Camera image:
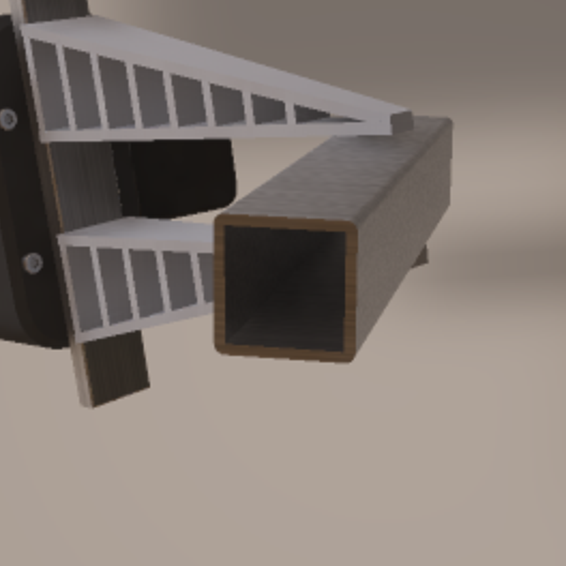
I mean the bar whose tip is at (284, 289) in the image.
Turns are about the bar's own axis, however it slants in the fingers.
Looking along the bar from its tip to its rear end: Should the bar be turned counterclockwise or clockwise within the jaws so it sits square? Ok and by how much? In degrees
Counterclockwise, 8°
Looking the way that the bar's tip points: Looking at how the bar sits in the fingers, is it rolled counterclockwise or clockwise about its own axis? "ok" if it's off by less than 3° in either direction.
Counterclockwise
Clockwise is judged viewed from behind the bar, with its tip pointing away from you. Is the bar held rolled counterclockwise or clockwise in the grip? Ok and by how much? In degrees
Counterclockwise, 8°
